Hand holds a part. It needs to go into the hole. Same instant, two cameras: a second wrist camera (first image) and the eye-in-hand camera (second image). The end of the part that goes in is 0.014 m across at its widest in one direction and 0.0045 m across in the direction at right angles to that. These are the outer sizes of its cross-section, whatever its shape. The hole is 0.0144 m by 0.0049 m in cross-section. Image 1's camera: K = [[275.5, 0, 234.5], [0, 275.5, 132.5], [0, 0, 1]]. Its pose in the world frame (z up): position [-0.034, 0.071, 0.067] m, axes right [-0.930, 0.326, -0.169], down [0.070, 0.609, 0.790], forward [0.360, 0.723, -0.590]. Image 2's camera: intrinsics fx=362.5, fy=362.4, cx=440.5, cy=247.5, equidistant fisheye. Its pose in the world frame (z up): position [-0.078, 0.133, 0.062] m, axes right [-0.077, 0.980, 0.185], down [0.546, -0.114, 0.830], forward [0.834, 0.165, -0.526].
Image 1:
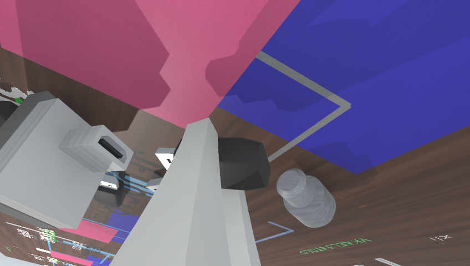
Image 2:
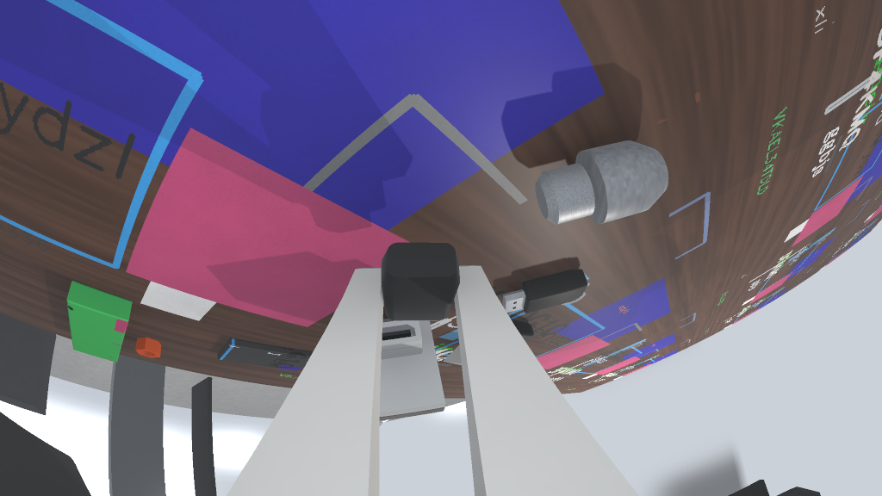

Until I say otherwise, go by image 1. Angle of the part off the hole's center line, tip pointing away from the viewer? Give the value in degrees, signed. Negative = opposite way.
1
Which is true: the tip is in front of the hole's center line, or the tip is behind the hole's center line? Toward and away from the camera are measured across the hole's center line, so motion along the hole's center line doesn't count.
Behind
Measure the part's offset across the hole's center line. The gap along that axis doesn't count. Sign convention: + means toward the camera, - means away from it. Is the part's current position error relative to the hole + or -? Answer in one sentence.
The error is -.
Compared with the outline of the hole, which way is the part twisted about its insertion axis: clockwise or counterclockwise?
It's twisted clockwise.
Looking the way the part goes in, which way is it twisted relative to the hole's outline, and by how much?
Clockwise, 8°
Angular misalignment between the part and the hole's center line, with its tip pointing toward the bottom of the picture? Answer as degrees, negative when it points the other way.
-5
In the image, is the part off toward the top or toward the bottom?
Bottom
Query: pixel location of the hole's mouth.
x=114, y=148
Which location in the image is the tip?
x=166, y=161
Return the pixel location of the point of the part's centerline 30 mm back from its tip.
x=242, y=164
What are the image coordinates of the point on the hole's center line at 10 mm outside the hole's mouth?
x=134, y=146
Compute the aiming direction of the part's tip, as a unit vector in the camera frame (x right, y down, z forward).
[-0.92, 0.01, 0.40]
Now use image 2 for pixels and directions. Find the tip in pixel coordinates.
x=415, y=314
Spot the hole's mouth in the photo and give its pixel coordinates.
x=395, y=332
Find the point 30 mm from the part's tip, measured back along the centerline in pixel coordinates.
x=420, y=273
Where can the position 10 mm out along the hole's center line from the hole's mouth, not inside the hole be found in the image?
x=392, y=322
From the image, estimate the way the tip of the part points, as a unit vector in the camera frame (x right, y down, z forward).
[-0.10, 0.48, 0.87]
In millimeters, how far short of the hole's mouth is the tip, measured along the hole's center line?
20 mm
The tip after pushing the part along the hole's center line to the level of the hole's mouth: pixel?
x=417, y=334
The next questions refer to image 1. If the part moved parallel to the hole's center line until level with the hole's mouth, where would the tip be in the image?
x=125, y=164
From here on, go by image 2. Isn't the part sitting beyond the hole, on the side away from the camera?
No
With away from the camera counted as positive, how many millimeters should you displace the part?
2 mm
